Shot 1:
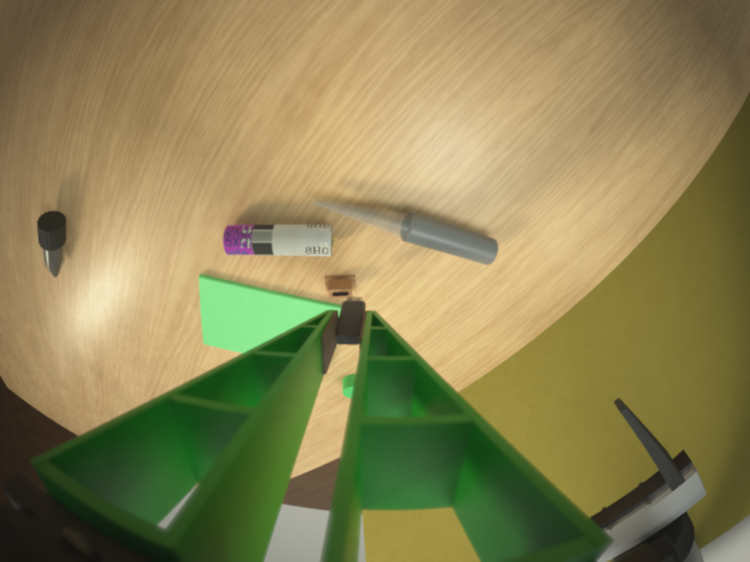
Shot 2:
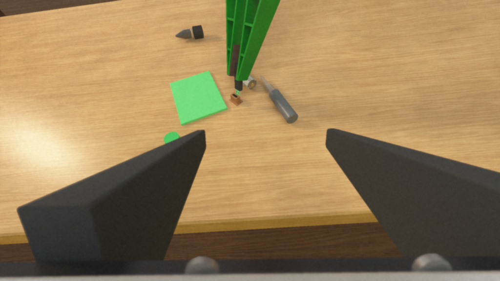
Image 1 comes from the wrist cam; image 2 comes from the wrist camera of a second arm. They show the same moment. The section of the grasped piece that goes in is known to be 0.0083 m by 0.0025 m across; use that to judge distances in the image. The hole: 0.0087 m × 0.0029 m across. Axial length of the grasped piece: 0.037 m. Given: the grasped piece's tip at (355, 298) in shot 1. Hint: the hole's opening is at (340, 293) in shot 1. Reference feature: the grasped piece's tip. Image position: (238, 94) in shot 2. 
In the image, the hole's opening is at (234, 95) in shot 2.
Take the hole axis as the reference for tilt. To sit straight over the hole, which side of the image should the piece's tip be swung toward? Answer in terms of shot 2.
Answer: Right
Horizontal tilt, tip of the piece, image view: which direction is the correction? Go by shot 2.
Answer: Right
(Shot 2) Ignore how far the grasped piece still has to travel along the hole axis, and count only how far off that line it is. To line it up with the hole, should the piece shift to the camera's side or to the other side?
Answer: the other side
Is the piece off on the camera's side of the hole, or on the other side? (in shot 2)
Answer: the camera's side
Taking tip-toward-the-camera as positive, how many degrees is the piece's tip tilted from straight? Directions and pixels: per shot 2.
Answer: 13.0 degrees
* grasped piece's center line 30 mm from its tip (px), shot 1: (349, 330)
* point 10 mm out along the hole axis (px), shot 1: (340, 307)
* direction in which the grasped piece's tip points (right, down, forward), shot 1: [0.03, -0.36, 0.93]
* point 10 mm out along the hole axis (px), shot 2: (233, 89)
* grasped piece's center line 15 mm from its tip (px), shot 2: (238, 82)
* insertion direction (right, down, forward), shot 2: [0.11, 0.60, 0.79]
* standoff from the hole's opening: 5.4 mm
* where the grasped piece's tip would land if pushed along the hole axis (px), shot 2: (239, 98)
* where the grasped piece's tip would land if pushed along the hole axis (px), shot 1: (354, 291)
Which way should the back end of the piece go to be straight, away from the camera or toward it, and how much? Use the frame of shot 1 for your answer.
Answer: Away from the camera, 15.6 degrees.
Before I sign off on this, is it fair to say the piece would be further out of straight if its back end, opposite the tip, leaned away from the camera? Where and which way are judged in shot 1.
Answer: No
